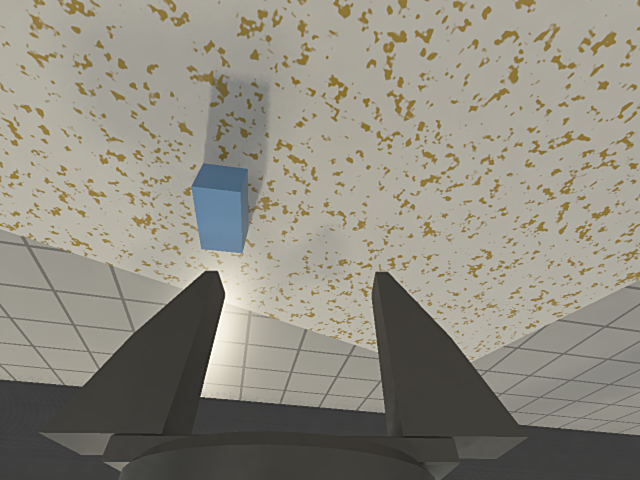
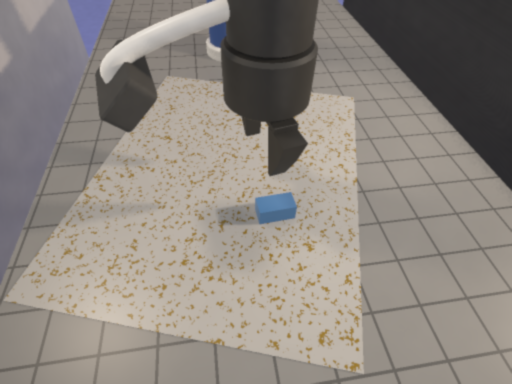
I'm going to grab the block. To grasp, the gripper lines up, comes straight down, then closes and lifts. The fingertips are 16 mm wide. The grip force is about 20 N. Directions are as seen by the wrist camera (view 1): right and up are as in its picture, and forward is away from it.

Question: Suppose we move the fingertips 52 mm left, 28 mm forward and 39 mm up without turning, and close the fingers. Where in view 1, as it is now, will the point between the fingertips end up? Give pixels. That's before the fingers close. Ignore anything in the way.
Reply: [194, 194]

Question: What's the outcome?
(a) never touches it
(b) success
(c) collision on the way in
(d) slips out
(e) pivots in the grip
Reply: b

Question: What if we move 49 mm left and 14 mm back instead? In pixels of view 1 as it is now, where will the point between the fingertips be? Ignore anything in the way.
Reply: [157, 287]

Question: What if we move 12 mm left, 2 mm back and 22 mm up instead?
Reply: [267, 226]
